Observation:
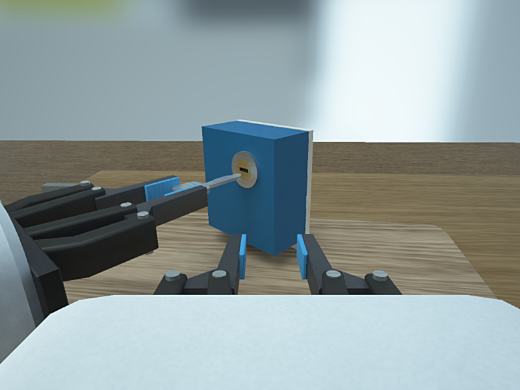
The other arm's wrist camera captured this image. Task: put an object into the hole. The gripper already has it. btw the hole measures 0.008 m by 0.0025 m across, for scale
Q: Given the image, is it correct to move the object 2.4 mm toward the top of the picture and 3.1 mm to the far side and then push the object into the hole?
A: No. That move goes the wrong way. Shift the object 2.4 mm toward the top of the picture and 3.1 mm to the near side. Then push it straight in.

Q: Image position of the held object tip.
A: [240, 175]

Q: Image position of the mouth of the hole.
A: [243, 170]

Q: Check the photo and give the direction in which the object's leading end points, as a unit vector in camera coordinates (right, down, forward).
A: [0.70, -0.26, 0.67]

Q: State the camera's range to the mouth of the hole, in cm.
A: 22.2 cm

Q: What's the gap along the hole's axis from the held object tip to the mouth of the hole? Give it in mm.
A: 1.6 mm

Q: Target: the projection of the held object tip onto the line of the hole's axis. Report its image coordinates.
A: [242, 170]

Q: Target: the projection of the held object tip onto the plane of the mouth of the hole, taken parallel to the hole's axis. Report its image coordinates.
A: [241, 174]
